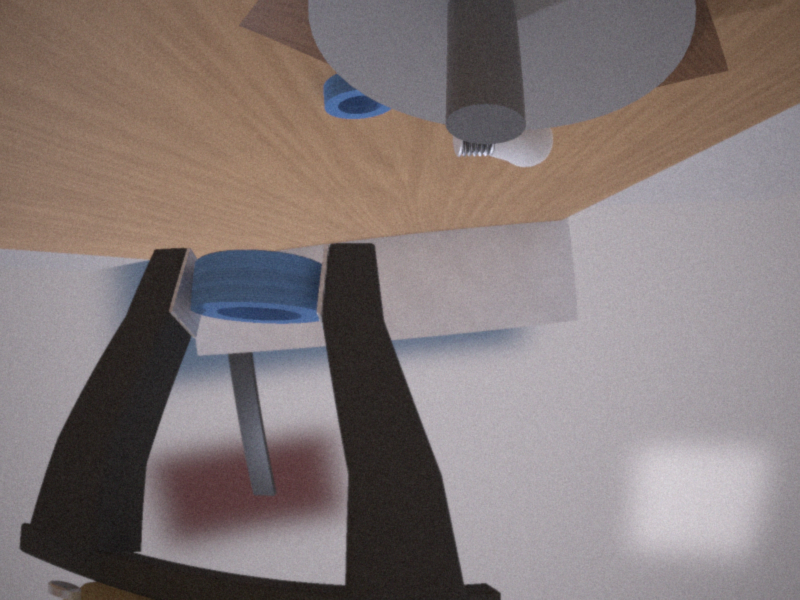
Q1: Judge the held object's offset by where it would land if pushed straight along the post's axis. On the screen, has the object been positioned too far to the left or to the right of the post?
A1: It has been positioned too far to the left.
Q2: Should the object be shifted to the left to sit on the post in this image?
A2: No
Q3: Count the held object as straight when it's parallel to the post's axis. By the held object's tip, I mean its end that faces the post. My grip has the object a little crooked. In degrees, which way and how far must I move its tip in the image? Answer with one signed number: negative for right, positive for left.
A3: -3°
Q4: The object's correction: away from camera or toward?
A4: Toward the camera.
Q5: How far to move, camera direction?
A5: 8.3 mm toward the camera.
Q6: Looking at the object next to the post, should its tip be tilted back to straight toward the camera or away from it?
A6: Its tip should be tilted back toward the camera.
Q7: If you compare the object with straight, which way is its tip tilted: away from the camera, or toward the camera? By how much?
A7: Away from the camera, 4 degrees
